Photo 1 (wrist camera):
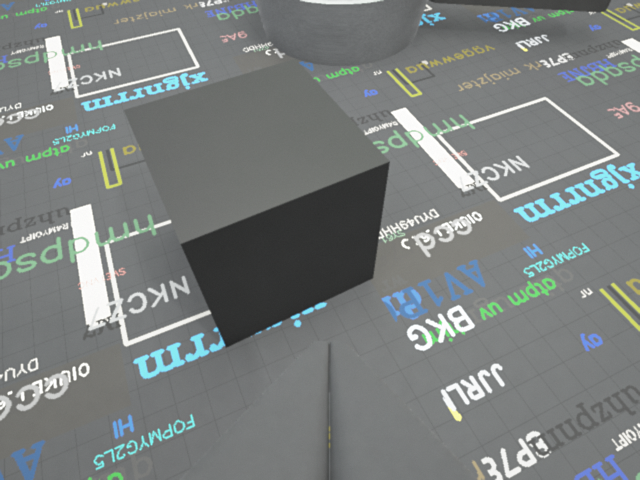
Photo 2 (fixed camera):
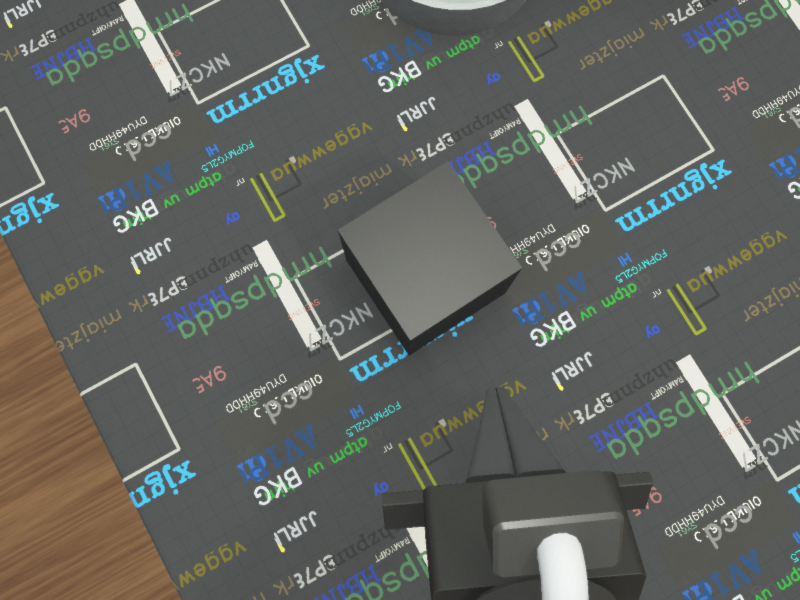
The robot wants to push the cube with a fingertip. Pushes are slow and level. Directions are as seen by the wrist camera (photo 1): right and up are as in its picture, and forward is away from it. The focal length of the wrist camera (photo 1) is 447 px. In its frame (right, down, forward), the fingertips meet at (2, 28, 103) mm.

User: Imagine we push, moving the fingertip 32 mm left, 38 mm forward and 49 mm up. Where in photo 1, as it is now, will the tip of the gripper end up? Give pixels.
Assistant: (226, 172)

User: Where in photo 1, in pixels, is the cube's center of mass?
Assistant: (260, 202)

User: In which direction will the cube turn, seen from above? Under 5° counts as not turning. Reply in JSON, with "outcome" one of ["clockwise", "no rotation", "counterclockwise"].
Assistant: {"outcome": "clockwise"}
